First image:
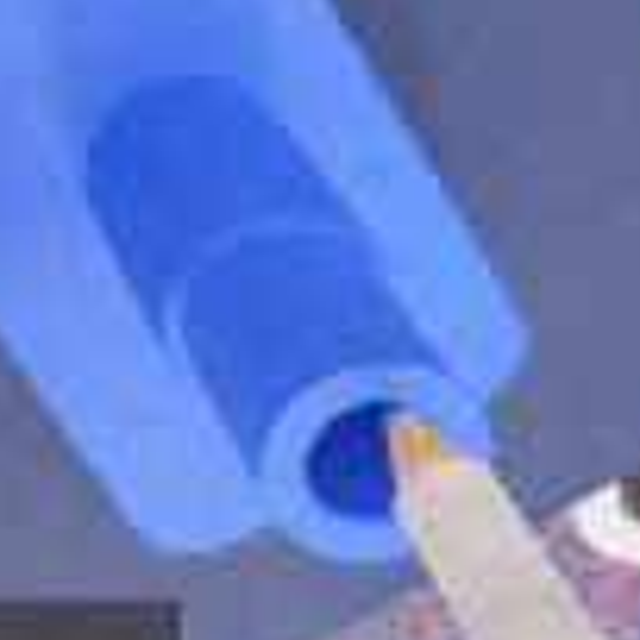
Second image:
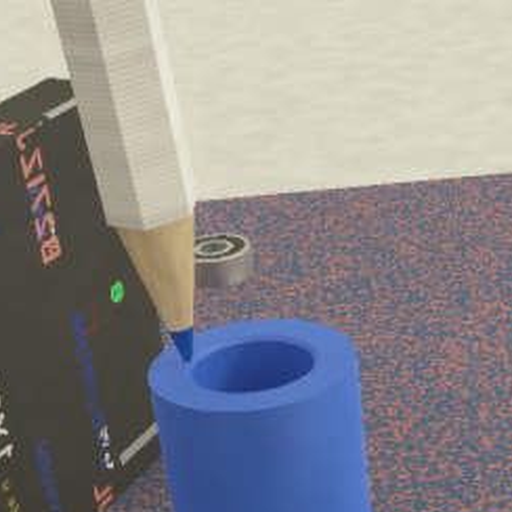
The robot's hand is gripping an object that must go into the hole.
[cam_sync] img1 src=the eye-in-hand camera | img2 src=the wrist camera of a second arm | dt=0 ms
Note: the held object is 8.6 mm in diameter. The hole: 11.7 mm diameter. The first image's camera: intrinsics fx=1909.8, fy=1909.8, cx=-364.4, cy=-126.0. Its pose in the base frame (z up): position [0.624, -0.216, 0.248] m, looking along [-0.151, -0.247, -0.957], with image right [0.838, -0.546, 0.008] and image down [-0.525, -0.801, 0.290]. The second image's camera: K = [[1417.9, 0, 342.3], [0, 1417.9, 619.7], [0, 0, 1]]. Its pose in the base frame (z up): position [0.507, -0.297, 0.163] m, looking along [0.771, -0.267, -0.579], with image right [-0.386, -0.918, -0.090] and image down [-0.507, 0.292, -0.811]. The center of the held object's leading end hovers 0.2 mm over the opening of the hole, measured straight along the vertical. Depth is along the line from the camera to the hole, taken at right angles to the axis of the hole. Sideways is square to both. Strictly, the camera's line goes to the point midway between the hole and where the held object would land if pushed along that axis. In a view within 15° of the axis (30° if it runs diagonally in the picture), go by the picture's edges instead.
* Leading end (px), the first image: (387, 400)
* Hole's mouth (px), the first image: (376, 464)
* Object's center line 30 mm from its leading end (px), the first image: (524, 624)
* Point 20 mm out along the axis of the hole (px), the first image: (476, 618)
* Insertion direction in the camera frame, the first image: [-0.01, -0.29, 0.96]
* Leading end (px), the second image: (188, 360)
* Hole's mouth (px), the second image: (252, 362)
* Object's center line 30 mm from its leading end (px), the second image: (112, 37)
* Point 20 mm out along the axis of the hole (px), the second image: (222, 149)
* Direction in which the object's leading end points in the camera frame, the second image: [0.14, 0.77, 0.63]
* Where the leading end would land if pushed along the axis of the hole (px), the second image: (188, 361)
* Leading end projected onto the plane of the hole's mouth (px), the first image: (387, 399)
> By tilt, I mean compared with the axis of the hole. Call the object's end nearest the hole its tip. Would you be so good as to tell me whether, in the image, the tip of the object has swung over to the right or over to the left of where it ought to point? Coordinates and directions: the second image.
It has swung 3.3° over to the right.
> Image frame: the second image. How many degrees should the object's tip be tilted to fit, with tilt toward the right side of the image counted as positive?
-3.3°
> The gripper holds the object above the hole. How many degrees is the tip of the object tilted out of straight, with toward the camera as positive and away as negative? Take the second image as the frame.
-3.2°
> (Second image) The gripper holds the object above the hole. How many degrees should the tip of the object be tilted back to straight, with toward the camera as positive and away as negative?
+3.2°
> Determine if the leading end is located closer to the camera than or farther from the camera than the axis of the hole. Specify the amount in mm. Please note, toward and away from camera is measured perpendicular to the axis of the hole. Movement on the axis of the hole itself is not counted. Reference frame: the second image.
Farther, 2.2 mm
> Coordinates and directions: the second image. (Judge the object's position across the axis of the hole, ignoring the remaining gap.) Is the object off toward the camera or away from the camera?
away from the camera
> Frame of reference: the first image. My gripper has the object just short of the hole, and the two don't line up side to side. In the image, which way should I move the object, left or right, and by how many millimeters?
Left, 3.8 mm
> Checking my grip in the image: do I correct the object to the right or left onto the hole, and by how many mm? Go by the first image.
Left, 3.8 mm
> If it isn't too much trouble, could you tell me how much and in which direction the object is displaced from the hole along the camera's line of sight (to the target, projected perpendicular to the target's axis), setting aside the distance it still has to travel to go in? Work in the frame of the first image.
5.1 mm toward the camera
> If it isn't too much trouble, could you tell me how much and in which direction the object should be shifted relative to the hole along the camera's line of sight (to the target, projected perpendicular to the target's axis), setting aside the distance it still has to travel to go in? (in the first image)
5.1 mm away from the camera
